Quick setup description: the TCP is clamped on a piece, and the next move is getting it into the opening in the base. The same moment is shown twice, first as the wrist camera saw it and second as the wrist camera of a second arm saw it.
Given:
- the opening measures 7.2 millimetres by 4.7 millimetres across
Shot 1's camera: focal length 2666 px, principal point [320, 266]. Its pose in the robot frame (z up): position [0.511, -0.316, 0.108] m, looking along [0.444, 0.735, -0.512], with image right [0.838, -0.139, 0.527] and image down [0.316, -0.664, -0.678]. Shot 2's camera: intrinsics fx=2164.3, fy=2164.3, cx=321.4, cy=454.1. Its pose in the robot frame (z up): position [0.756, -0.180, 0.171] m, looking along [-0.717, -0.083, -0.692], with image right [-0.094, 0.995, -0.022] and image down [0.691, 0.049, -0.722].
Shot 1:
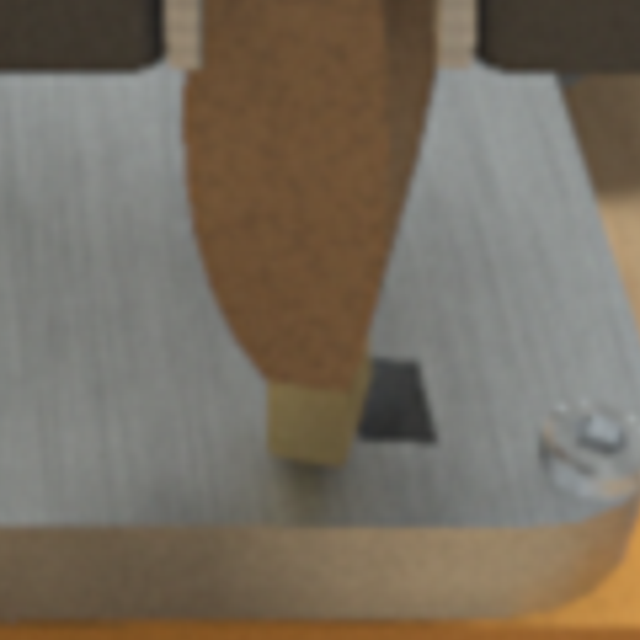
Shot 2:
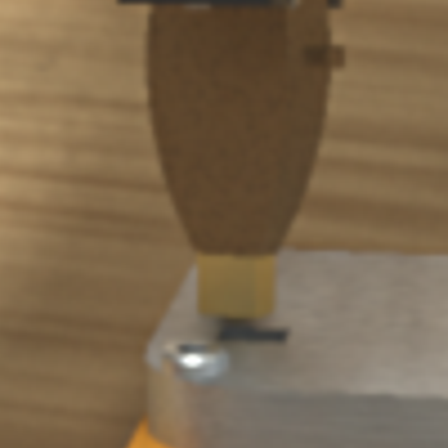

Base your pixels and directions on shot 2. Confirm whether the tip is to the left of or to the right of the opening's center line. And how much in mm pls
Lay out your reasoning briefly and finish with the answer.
Tip at [235, 314], opening at [253, 334]
Gap along the axis ≈ 0.7 mm
Pushed straight in, it lands at [235, 320]
Its miss has a component of 17.9 px to the left
Scale that way ≈ 9.52 px/mm
Offset = 17.9 / 9.52 = 1.9 mm
Answer: left, 1.9 mm
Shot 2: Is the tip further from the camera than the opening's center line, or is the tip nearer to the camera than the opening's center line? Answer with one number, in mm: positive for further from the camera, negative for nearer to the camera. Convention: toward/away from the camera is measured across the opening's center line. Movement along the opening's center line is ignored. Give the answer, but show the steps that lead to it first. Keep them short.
Shot 2: tip at [235, 314], opening at [253, 334]
Shot 1: tip at [319, 421], opening at [389, 400]
Let g be the gap along the axis, d the offset away from shot 2's camera, and s the offset to the right in shot 2
s ≈ -1.9 mm
In shot 2 it looks 2.2 mm out along the axis: 0.95 g + 0.3 d = 2.2
In shot 1 it looks -3.6 mm across the axis (right is positive): -0.9 d - 0.44 s = -3.6
Solving: g = 0.8 mm, d = 4.9 mm
Answer: 4.9
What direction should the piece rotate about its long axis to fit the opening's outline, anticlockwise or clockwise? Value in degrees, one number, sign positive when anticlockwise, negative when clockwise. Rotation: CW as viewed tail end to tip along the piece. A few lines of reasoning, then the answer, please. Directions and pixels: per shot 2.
Across its tip, its midline runs from [207, 311] to [265, 317]
Matched to the opening, that would run from [203, 313] to [268, 315]
So it's rolled about 20° clockwise
Answer: 20
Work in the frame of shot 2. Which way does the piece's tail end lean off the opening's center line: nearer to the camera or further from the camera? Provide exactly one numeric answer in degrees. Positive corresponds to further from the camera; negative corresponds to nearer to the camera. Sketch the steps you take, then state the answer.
If it were straight, the piece would be seen about 73° from end-on
It's seen about 82° from end-on
Its tail end leans 82 - 73 = 9° further from the camera, so its tip points nearer to the camera
Answer: 9
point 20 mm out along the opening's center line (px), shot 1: [453, 135]
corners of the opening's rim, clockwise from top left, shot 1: [341, 357], [418, 359], [438, 444], [359, 443]
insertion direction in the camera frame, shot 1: [-0.16, 0.75, 0.65]
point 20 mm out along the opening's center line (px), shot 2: [254, 145]
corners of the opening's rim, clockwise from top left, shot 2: [222, 326], [290, 329], [285, 343], [216, 340]
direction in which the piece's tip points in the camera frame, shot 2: [-0.02, 0.98, 0.20]
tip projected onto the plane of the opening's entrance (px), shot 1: [317, 429]
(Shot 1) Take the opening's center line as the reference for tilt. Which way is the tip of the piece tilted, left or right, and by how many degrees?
Right, 9 degrees
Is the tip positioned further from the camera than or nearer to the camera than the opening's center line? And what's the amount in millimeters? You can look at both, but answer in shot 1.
nearer, 3.8 mm
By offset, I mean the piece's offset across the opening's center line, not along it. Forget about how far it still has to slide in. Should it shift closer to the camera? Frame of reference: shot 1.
No
